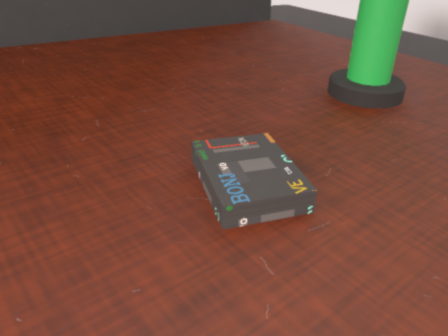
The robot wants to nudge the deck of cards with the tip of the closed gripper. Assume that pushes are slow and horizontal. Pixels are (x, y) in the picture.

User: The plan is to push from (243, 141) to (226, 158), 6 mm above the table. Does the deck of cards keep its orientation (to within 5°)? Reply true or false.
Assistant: false
